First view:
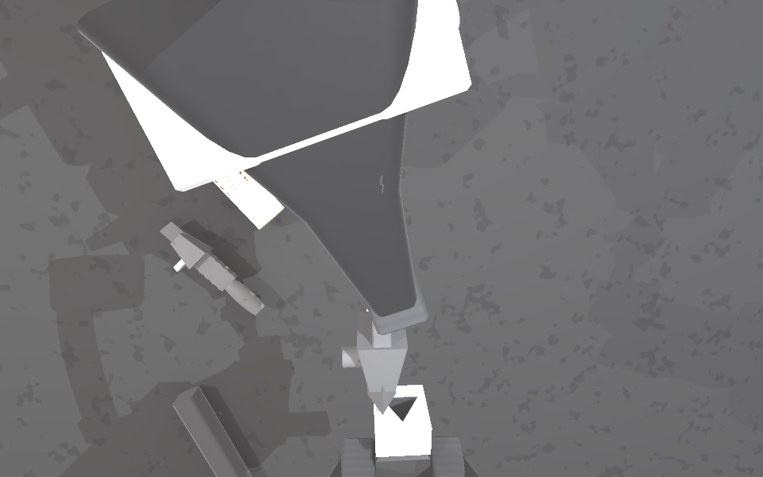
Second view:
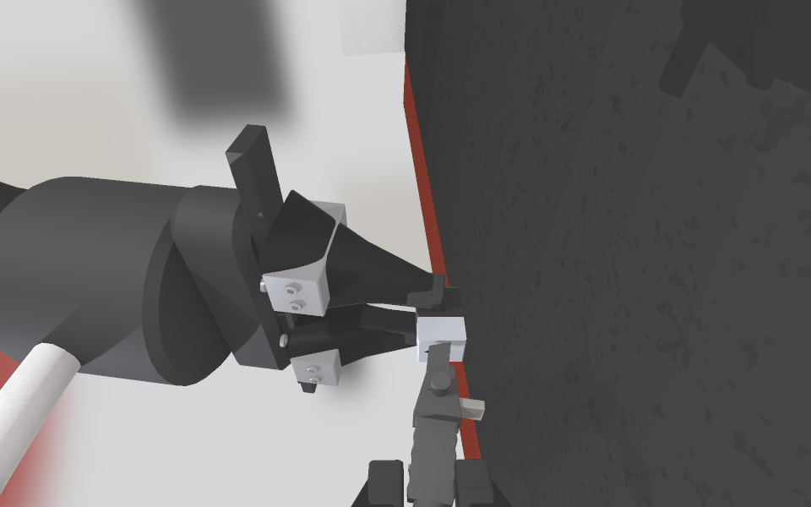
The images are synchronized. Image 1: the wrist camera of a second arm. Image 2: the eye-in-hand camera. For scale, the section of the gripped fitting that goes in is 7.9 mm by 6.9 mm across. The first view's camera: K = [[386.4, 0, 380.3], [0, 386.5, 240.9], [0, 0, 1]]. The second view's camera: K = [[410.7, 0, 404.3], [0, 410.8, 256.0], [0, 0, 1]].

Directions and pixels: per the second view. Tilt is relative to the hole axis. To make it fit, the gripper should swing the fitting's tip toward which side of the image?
Left
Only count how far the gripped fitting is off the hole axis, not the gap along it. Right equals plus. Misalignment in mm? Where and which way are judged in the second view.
0.7 mm
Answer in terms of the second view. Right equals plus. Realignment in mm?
-0.7 mm
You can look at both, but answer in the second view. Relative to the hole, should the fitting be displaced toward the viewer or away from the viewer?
Away from the viewer
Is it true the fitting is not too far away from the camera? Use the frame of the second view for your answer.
Yes
